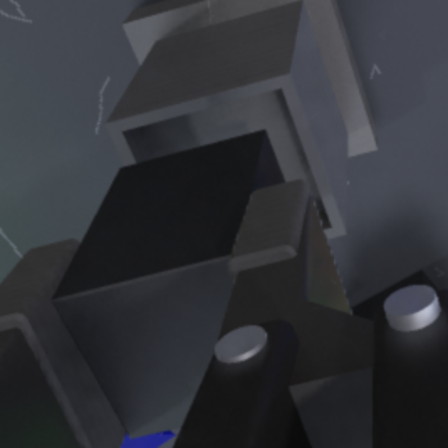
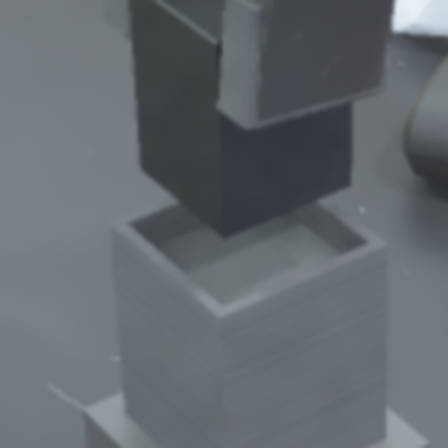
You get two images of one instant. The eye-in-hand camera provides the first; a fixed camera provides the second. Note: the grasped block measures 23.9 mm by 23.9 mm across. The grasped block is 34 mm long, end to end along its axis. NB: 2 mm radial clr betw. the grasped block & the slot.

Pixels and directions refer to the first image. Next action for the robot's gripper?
It's lined up and straight, so slide it straight in.
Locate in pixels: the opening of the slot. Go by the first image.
(230, 181)
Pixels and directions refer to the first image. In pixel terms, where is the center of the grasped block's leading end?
(219, 211)
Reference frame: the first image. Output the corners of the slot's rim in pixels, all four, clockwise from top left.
(121, 131), (281, 88), (332, 227), (184, 264)
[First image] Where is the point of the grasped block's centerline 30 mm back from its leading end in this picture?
(186, 331)
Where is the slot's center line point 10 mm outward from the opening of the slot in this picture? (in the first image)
(222, 211)
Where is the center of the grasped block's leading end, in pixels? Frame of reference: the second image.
(245, 179)
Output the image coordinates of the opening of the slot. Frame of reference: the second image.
(246, 233)
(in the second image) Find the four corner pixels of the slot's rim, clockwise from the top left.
(126, 223), (269, 165), (370, 242), (222, 306)
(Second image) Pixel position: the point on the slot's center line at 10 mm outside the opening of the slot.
(245, 180)
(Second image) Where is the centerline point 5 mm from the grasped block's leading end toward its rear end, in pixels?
(244, 152)
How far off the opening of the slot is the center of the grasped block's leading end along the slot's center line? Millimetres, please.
10 mm
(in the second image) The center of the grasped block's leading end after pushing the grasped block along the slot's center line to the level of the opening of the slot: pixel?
(246, 231)
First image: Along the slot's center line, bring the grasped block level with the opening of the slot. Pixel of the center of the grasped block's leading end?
(228, 180)
